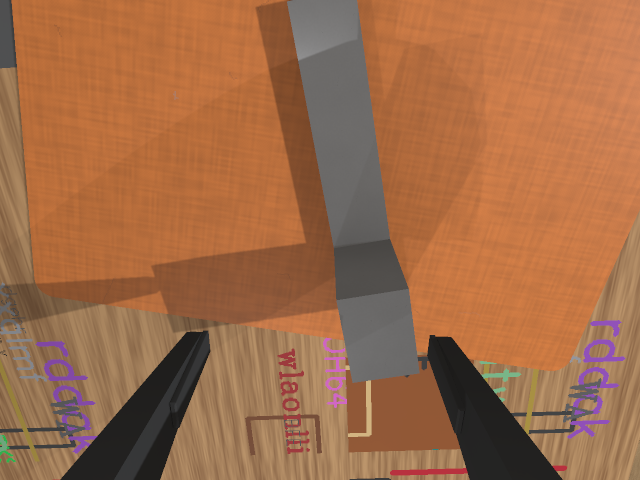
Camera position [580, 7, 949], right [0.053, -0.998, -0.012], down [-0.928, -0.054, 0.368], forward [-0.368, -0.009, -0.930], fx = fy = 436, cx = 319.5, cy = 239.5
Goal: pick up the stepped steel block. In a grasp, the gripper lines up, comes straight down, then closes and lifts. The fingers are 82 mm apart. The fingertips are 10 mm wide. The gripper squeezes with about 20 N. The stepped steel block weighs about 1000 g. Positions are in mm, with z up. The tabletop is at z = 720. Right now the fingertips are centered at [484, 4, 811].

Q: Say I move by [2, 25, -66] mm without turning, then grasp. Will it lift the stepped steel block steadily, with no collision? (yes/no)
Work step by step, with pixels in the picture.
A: Open fingertips: [191, 261] and [351, 264]
Their height above the table: 26 mm
Way in: a finger hits the stepped steel block at [358, 296].
Answer: no

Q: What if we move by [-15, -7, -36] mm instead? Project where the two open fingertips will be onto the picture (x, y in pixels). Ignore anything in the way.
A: [245, 323] and [421, 326]

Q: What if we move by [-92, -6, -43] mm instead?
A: [246, 437] and [396, 440]
